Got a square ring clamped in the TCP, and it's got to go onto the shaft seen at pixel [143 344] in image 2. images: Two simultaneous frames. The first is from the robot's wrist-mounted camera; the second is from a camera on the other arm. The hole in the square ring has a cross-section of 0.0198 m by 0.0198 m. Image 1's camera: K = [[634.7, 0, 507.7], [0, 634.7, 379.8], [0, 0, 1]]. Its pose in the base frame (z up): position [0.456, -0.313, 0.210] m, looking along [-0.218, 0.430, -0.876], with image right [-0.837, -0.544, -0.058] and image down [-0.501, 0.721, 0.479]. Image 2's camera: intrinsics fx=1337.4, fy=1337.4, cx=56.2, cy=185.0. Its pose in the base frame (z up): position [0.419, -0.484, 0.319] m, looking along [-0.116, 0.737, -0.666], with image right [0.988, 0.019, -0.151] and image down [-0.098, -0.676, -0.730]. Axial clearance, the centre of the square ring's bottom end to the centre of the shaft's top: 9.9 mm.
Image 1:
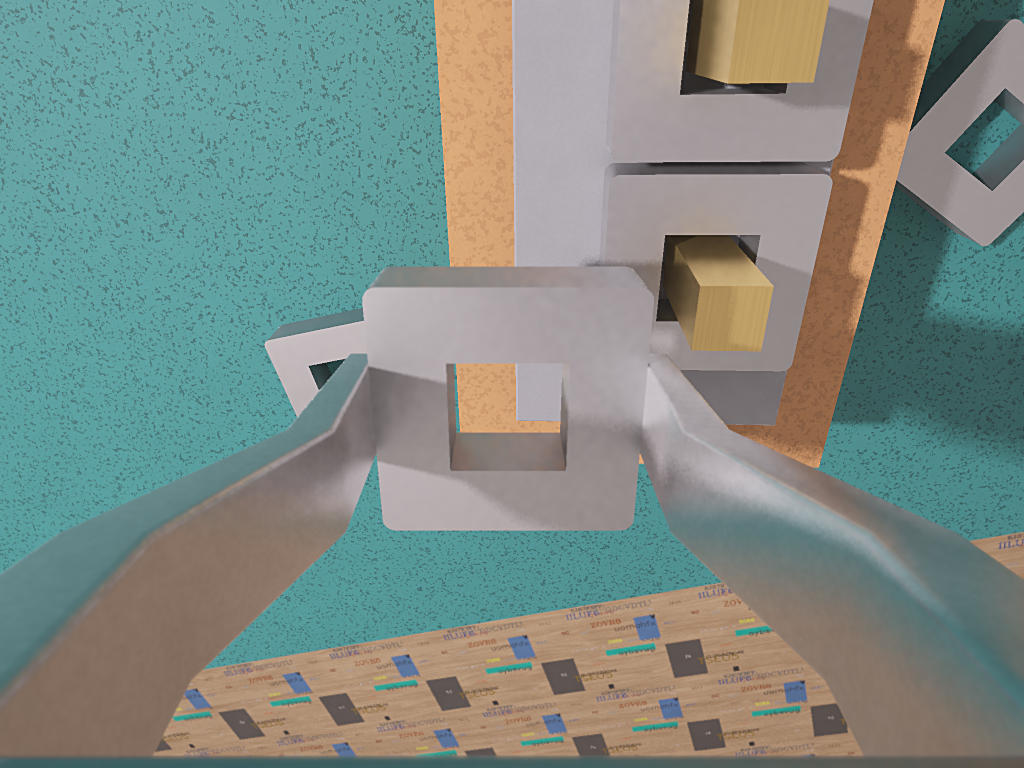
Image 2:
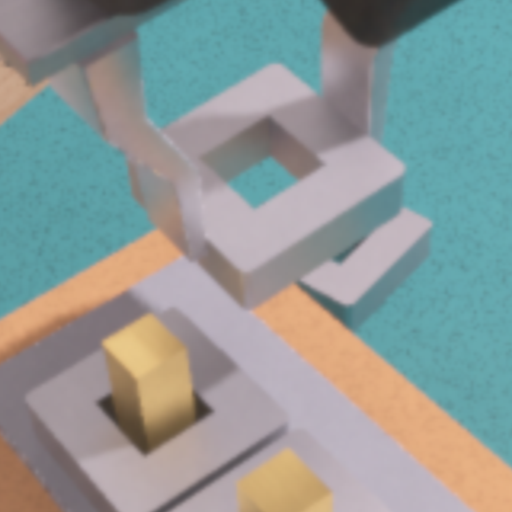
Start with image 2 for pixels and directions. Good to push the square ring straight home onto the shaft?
No. Swing the square ring's back end 6° further from the camera, pivoting on its leading end. Move the square ring 29.9 mm to the left and 30.4 mm nearer to the camera. Then slide it straight on.
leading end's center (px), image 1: [508, 385]
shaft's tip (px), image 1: [731, 319]
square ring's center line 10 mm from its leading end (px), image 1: [508, 408]
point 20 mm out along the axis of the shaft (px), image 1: [762, 368]
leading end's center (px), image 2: [263, 201]
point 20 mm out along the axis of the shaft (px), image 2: [133, 282]
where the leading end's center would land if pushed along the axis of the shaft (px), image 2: [265, 232]
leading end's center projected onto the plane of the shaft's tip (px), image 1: [511, 360]

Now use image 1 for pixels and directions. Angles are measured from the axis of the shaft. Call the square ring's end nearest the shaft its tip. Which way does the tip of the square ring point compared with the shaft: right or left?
Left

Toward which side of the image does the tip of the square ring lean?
Left

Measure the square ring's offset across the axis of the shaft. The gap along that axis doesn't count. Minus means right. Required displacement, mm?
-42.6 mm
